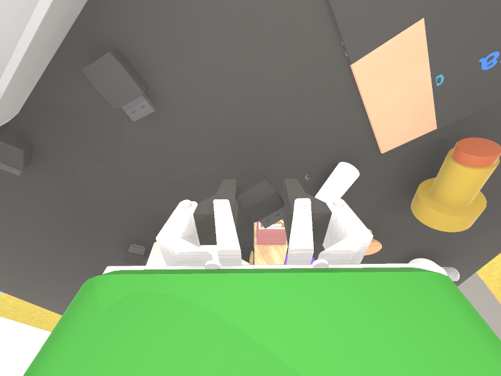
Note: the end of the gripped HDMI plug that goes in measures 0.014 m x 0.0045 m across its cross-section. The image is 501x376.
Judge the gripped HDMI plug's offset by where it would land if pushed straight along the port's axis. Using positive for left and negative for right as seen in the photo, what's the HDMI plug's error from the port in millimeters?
-1.5 mm
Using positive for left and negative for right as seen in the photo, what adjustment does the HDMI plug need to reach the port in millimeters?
+1.5 mm
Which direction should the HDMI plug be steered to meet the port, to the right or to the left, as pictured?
It should be steered to the left.
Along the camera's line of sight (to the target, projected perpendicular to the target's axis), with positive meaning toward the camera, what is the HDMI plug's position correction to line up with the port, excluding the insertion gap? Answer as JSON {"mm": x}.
{"mm": -4.2}
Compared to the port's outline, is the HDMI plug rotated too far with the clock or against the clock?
against
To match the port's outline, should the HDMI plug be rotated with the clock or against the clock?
with
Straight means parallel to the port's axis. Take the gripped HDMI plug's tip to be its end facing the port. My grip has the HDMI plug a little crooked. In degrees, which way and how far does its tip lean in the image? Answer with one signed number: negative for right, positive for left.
-31°
